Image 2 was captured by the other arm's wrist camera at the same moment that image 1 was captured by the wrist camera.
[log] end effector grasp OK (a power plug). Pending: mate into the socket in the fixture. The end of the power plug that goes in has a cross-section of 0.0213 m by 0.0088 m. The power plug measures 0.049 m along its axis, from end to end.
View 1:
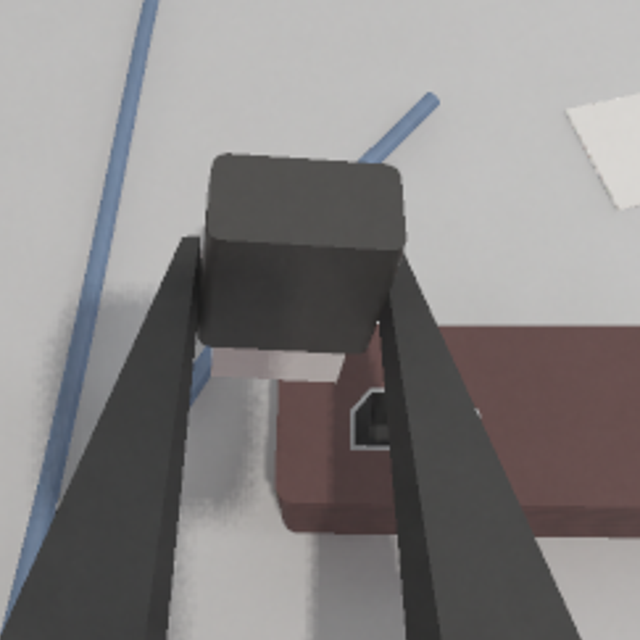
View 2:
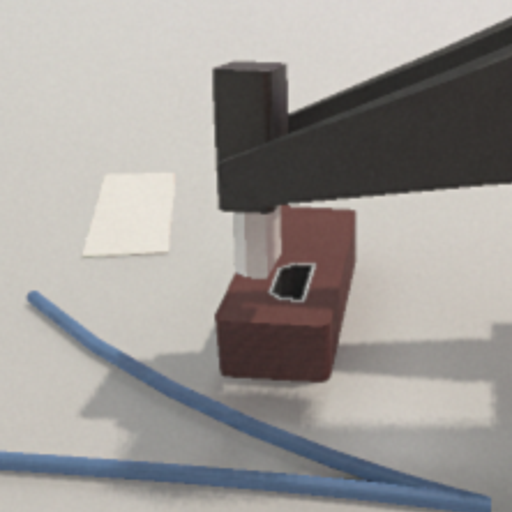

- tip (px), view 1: (274, 354)
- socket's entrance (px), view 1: (415, 418)
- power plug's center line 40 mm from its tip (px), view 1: (299, 236)
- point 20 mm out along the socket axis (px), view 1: (419, 374)
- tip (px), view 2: (257, 265)
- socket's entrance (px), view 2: (291, 281)
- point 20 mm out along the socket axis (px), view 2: (289, 218)
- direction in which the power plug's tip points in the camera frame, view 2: [-0.04, 0.92, 0.39]
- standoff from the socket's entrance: 1.73 cm
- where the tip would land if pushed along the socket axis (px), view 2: (261, 321)
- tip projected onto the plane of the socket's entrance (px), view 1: (280, 393)
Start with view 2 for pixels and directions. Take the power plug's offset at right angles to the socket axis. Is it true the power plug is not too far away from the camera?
Yes
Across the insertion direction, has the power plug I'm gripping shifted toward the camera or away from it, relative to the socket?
It has shifted toward the camera.
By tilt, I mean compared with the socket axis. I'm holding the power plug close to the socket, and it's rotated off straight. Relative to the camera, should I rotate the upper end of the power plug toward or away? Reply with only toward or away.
toward
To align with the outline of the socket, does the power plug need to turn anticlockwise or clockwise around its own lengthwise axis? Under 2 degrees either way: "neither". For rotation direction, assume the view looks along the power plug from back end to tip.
neither
